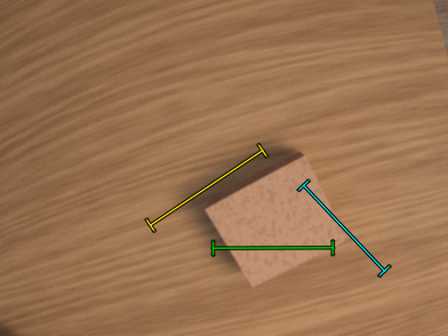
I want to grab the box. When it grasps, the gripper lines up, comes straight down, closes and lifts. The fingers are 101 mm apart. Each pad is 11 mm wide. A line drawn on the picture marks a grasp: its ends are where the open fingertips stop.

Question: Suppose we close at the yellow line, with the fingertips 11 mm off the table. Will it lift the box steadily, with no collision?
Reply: No.
